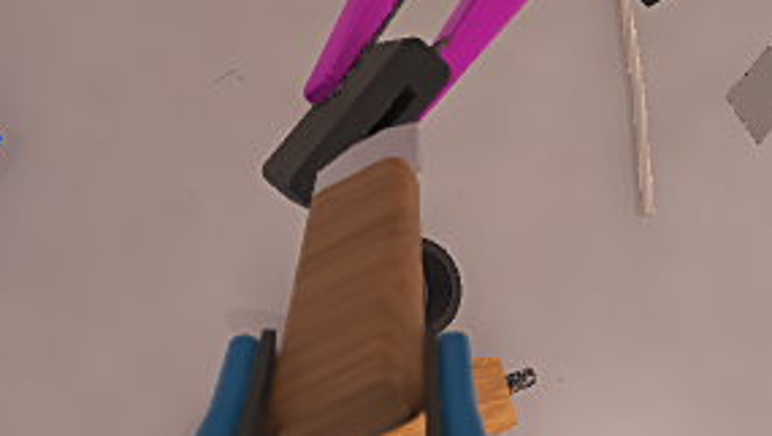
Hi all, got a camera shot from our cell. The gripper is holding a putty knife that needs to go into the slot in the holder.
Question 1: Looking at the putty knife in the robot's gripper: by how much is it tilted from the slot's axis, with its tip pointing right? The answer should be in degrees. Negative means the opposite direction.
15
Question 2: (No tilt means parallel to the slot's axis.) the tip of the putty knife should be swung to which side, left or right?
left
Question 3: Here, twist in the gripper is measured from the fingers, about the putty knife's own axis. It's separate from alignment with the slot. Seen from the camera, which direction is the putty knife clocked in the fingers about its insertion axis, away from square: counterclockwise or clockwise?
counterclockwise
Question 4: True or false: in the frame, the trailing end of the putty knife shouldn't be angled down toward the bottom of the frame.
True
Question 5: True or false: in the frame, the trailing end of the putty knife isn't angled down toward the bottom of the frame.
False
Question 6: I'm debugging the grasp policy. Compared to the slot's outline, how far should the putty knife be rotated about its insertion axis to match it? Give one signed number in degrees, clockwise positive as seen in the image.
-19°
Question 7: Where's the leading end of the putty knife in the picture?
(370, 139)
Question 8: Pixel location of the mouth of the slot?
(379, 130)
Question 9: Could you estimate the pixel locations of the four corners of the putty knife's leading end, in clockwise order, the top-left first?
(352, 146), (385, 128), (388, 133), (355, 150)
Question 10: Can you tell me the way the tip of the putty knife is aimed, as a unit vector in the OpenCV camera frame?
[-0.05, -0.40, 0.92]
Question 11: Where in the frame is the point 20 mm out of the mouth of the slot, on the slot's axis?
(403, 133)
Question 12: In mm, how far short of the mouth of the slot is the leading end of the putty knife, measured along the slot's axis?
Hard to tell from nearly end-on: roughly 2 to 29 mm. A side view would settle it.
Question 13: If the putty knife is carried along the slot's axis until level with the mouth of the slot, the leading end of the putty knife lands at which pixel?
(352, 136)
